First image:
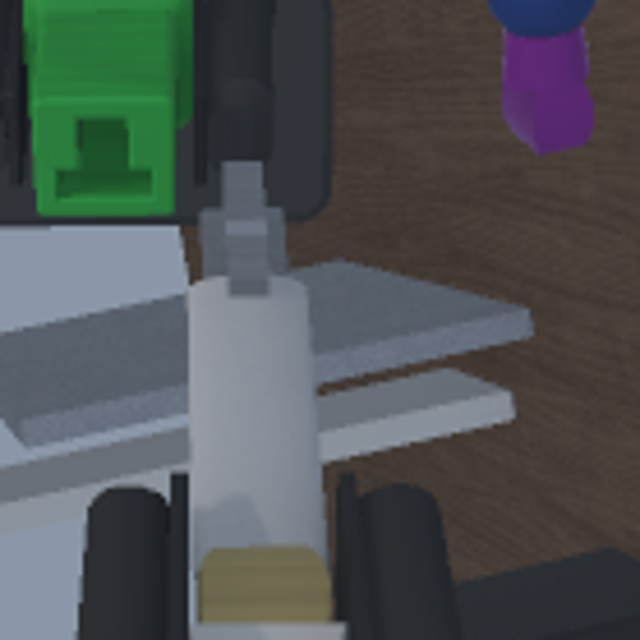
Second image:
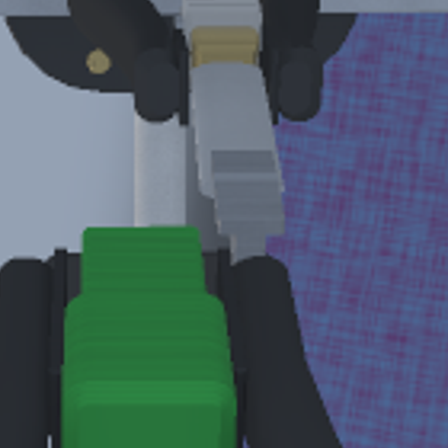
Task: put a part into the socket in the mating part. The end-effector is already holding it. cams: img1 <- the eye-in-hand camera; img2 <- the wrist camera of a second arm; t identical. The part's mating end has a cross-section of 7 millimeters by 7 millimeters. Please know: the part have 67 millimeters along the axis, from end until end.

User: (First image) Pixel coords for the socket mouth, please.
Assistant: (104, 160)
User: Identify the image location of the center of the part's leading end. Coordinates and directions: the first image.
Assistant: (242, 193)
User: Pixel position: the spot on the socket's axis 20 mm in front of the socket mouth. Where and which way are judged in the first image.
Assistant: (96, 304)
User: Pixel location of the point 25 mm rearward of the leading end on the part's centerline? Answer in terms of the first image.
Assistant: (251, 383)
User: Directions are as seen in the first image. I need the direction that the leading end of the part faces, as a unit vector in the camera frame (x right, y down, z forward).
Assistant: [0.02, -0.67, 0.74]
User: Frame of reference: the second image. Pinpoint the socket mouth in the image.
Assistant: (140, 274)
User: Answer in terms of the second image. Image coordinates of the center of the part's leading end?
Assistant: (250, 248)
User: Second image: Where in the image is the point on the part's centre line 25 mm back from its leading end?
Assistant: (235, 143)
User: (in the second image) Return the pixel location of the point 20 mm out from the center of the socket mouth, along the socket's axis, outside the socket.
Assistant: (136, 186)
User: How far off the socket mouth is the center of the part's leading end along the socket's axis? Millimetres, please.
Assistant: 3.4 mm
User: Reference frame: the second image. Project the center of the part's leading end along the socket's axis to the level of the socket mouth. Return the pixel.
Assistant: (253, 264)
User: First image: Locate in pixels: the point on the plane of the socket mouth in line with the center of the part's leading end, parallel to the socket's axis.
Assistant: (241, 170)
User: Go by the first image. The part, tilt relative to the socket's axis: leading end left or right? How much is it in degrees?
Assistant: 1 deg left
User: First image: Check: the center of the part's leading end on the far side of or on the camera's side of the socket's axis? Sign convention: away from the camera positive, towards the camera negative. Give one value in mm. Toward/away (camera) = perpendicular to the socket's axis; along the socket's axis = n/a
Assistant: +0.9
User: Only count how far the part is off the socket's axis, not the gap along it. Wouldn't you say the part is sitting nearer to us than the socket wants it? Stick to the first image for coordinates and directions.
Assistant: No
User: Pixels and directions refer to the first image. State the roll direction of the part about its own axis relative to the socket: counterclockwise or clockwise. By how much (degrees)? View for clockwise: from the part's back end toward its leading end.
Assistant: 0 deg
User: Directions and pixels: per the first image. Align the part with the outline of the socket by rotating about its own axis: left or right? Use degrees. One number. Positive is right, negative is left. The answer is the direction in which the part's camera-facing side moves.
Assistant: 0
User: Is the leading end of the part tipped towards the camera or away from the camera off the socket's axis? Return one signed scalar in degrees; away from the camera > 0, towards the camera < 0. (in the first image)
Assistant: 0
